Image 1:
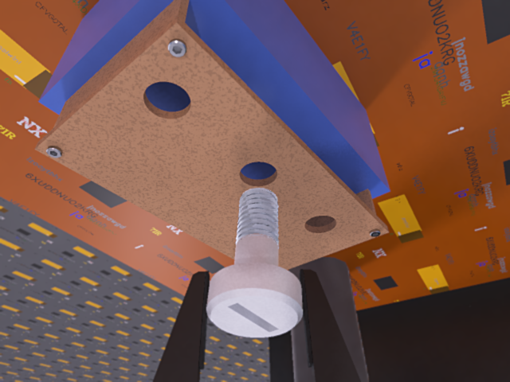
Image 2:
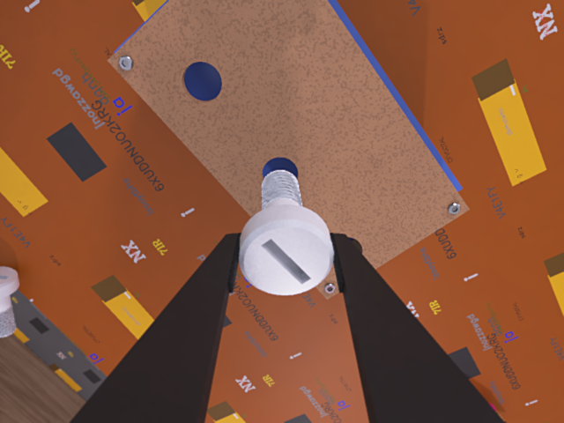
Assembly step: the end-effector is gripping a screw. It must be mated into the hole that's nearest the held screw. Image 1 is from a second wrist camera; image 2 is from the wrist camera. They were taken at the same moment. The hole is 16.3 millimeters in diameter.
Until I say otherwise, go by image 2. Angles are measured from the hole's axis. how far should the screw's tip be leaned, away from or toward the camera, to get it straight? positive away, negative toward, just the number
+7°
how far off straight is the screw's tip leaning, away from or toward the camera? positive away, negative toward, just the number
-7°
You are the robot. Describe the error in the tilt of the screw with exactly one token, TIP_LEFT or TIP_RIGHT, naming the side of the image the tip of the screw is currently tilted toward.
TIP_LEFT
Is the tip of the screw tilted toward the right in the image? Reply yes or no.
no
